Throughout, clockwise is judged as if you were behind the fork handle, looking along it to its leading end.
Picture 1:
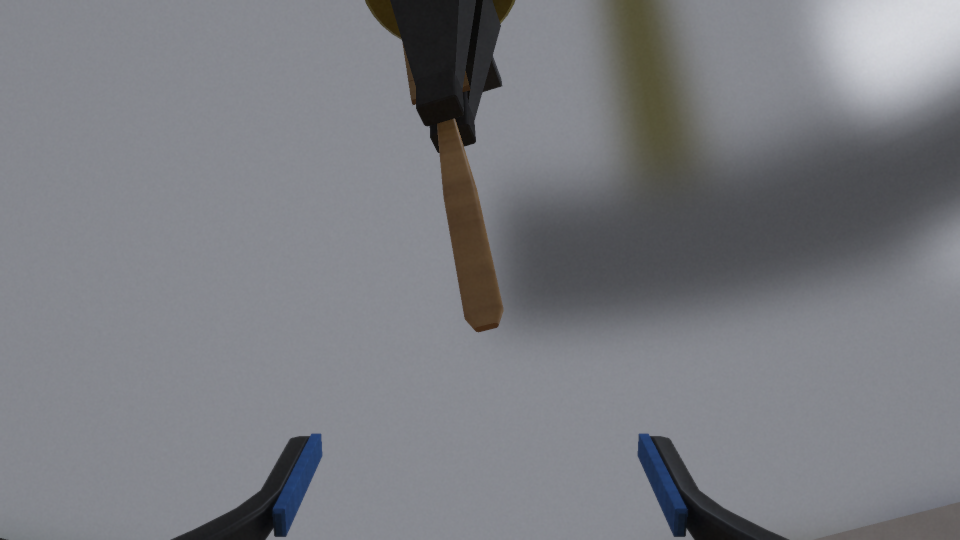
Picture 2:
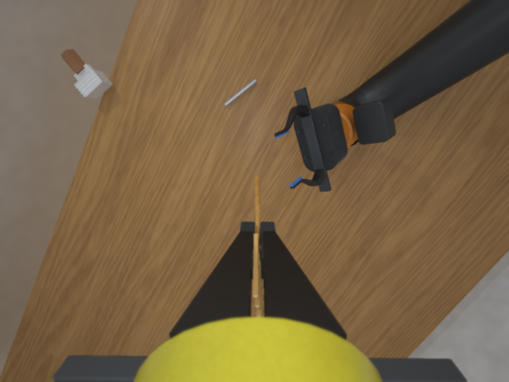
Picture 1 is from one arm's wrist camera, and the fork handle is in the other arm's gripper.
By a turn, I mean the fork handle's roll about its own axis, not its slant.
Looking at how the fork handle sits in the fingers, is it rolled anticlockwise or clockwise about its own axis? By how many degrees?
7° anticlockwise
